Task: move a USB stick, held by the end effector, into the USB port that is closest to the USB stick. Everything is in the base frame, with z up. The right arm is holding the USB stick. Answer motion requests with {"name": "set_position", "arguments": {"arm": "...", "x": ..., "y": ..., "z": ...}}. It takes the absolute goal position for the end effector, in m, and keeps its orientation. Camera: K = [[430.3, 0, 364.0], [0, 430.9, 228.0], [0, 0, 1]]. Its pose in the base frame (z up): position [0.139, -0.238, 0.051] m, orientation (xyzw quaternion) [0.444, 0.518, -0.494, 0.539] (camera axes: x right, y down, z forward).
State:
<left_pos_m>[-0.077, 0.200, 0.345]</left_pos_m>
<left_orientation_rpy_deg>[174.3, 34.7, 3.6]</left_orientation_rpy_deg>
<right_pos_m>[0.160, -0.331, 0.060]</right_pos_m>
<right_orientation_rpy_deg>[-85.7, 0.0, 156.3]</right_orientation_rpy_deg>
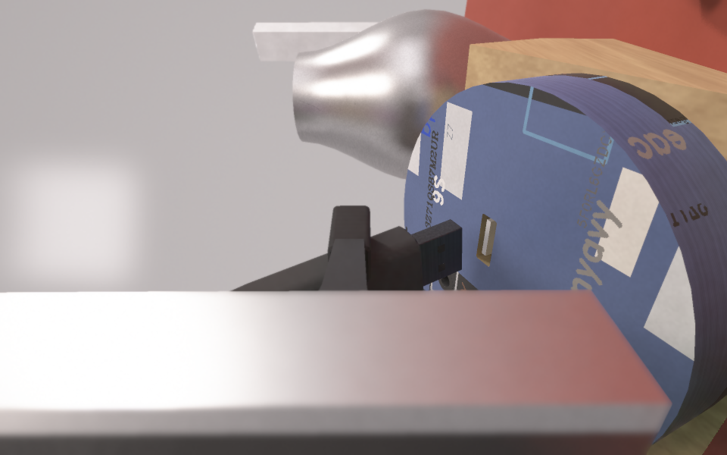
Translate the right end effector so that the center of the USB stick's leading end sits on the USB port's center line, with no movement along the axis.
{"name": "set_position", "arguments": {"arm": "right", "x": 0.161, "y": -0.332, "z": 0.060}}

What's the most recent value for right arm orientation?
[-85.7, 0.0, 156.3]

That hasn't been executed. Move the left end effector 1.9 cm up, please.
{"name": "set_position", "arguments": {"arm": "left", "x": -0.077, "y": 0.200, "z": 0.364}}
